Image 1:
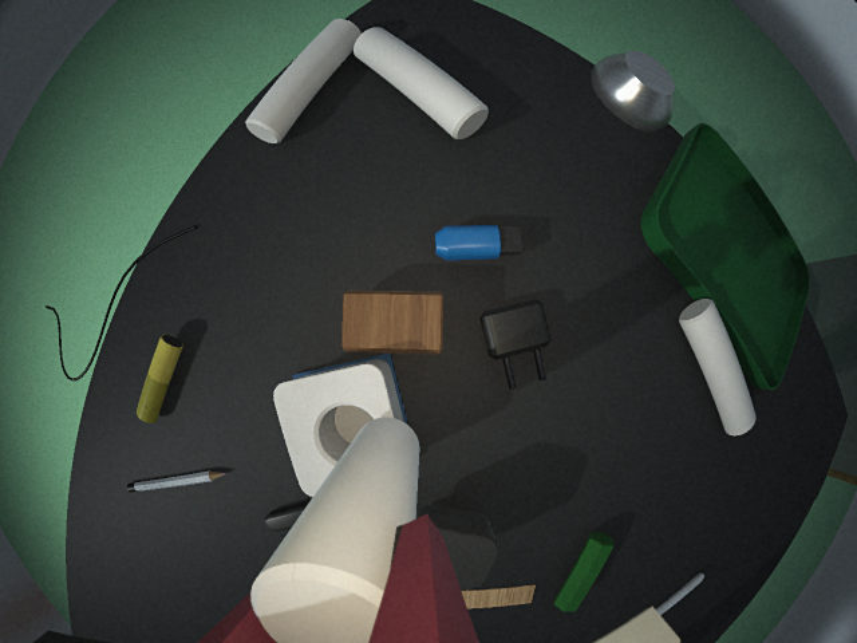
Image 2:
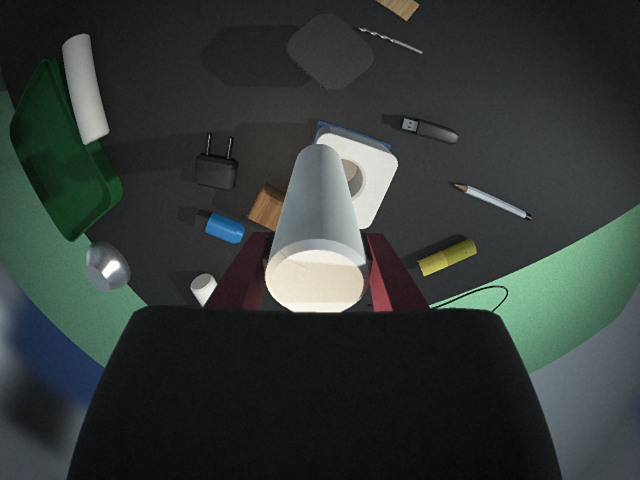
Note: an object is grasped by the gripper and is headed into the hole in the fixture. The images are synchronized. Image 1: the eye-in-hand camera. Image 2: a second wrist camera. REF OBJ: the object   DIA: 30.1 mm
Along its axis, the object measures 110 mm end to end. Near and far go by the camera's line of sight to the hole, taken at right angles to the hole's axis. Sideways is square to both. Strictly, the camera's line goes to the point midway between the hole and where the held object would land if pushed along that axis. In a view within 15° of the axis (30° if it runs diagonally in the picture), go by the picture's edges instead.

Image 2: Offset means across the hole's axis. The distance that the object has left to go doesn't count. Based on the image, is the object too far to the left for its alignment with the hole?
Yes

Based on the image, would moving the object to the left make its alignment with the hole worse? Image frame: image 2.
Yes

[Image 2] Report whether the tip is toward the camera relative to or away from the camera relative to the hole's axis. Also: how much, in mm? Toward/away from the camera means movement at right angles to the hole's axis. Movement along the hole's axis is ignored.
Toward, 14.4 mm

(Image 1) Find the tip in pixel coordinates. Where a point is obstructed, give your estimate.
[387, 447]

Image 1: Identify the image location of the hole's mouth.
[347, 437]

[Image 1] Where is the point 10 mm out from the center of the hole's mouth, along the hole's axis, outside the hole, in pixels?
[343, 443]

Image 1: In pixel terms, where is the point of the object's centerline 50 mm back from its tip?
[371, 493]

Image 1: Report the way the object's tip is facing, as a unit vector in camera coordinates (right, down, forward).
[0.00, 0.00, 1.00]

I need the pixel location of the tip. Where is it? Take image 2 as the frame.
[318, 165]

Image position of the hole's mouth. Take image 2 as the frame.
[341, 181]

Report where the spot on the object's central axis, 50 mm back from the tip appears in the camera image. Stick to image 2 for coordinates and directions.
[318, 196]

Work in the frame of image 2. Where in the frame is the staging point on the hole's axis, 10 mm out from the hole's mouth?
[342, 186]

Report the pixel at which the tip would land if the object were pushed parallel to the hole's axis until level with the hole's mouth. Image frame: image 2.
[318, 163]

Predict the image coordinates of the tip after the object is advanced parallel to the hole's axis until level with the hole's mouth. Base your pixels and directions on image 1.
[388, 444]

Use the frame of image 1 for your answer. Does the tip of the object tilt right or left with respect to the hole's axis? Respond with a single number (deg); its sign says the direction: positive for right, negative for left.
0

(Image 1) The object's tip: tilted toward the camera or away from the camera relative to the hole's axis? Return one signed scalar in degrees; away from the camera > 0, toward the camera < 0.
0
